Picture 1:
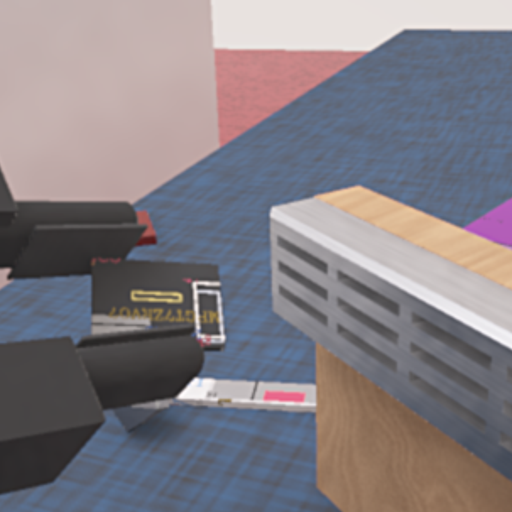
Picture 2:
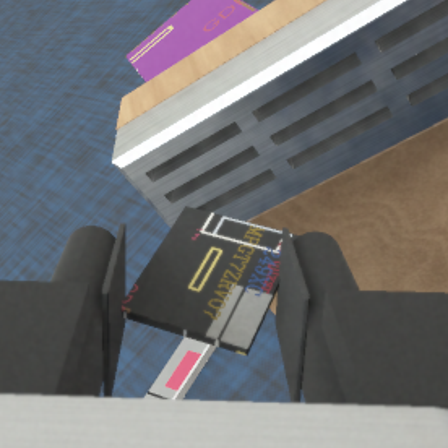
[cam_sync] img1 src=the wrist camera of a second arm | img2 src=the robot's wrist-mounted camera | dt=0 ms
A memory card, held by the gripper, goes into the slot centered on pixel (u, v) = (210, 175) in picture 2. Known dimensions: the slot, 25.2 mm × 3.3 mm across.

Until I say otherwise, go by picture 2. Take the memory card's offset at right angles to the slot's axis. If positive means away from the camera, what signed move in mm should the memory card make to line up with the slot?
+9.0 mm

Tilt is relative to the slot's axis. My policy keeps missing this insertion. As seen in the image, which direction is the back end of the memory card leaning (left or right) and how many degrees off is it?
Left, 20 degrees

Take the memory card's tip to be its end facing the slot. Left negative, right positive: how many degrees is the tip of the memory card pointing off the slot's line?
20°

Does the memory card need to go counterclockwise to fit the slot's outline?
Yes

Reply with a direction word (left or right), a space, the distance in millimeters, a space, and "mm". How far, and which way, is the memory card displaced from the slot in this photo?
right 6.7 mm

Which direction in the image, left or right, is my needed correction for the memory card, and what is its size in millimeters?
Left, 6.7 mm
